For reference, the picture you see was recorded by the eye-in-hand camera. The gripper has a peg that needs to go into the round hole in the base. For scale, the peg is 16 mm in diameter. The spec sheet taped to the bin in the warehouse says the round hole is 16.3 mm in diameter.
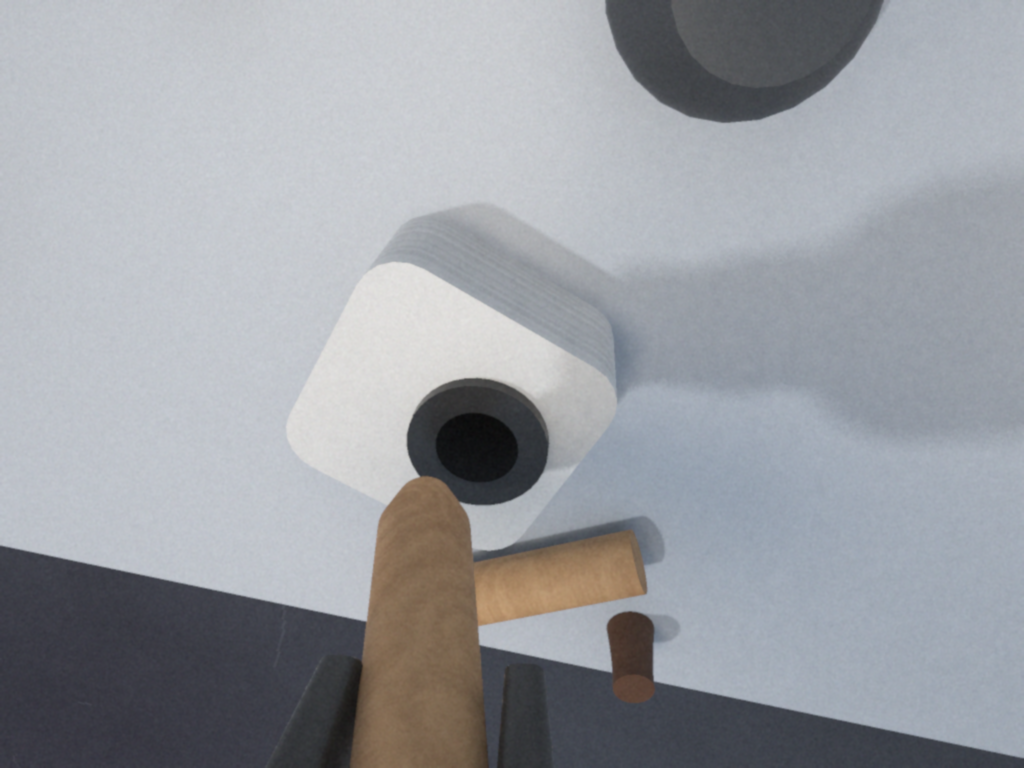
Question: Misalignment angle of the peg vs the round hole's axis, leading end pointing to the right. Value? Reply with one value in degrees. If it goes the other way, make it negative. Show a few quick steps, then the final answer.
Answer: Leading end at (424, 499)
50 mm back along its center line: (420, 718)
If it were straight, that would be at (349, 740)
The difference has a component of 62.7 px to the right
At about 7.93 px/mm, that's 62.7 / 7.93 = 7.9 mm
Its tail end leans asin(7.9 / 50) = 9° that way, so its leading end points to the left
Answer: -9

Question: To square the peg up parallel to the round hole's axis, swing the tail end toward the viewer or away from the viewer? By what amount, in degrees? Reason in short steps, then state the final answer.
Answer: Leading end at (424, 499)
50 mm back along its center line: (420, 718)
If it were straight, that would be at (349, 740)
The difference has a component of 31.7 px toward the viewer
At about 5.07 px/mm, that's 31.7 / 5.07 = 6.3 mm
Its tail end leans asin(6.3 / 50) = 7° that way, so its leading end points away from the viewer
Answer: away, 7°

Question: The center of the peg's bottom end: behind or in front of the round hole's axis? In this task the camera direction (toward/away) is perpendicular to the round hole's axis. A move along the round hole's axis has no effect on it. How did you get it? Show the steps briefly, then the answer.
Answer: Leading end at (424, 499), round hole at (476, 448)
Gap along the axis ≈ 11.8 mm
Pushed straight in, it lands at (436, 463)
Its miss has a component of 24.9 px away from the viewer
Scale that way ≈ 4.17 px/mm
Offset = 24.9 / 4.17 = 6.0 mm
Answer: behind

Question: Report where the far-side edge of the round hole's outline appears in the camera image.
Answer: (467, 480)

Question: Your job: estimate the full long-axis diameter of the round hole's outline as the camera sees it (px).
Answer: 84 px

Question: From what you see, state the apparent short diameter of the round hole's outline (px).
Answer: 69 px

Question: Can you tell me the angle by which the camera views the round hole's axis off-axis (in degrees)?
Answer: 35°

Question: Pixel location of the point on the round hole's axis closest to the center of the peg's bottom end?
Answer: (468, 484)
